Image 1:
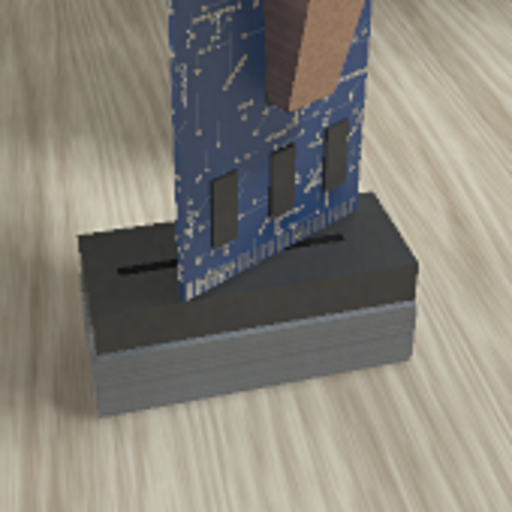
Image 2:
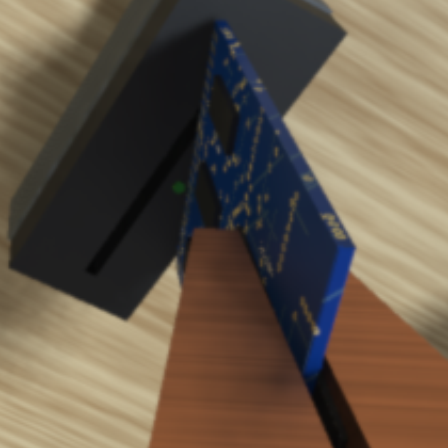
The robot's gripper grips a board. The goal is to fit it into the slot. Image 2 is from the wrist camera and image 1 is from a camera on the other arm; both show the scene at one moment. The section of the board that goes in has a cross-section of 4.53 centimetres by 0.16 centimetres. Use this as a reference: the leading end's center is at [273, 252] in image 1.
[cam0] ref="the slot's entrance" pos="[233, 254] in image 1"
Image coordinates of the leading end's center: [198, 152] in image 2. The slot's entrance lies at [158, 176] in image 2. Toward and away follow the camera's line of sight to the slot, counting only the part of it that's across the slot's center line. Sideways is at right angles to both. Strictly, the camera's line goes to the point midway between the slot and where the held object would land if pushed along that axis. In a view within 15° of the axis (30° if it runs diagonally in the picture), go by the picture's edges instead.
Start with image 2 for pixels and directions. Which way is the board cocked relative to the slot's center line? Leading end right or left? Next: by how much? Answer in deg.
0.0°

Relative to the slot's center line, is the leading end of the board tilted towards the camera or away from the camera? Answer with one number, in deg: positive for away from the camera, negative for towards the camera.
+0.1

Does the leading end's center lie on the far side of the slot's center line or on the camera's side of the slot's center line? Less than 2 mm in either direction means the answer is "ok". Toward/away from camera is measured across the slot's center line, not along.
camera's side

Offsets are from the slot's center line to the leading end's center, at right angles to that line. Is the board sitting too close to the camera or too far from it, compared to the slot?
Too close

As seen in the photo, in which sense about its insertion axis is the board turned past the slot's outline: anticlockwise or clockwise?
anticlockwise

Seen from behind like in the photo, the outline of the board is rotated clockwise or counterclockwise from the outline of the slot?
counterclockwise

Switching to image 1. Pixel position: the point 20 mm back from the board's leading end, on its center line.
[275, 167]

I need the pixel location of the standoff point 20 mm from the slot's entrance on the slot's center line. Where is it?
[233, 170]

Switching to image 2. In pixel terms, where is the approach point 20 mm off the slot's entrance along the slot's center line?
[173, 239]

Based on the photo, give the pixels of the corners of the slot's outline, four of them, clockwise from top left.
[232, 59], [245, 66], [96, 276], [84, 270]

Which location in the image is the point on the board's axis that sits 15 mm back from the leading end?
[213, 197]

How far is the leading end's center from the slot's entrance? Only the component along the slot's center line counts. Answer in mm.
1.2 mm

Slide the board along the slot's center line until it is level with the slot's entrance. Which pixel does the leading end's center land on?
[197, 149]

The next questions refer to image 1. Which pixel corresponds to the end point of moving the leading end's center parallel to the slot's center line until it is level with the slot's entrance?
[273, 256]
